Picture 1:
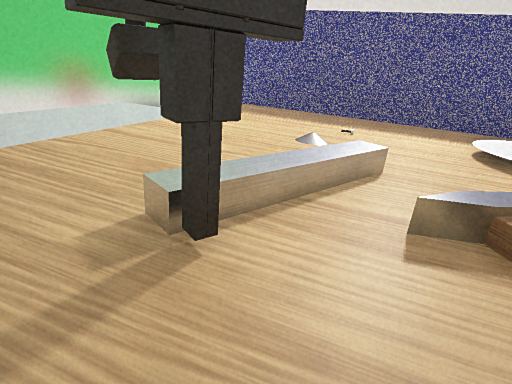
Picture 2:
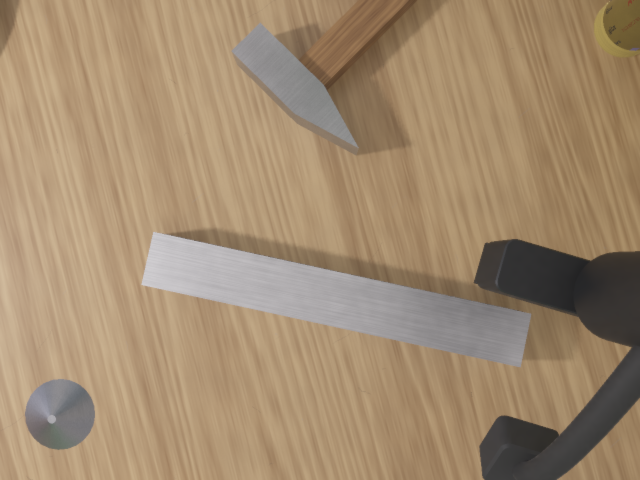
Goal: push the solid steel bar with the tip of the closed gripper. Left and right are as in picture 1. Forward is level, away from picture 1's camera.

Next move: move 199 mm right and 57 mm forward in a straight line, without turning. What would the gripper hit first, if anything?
The hammer
